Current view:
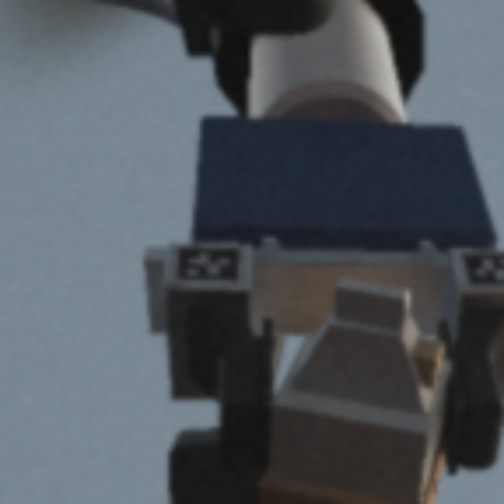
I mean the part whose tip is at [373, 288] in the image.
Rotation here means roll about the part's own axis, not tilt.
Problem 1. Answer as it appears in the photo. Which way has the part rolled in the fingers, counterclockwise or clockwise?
clockwise

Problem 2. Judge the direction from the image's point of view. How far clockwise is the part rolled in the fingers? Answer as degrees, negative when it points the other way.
17
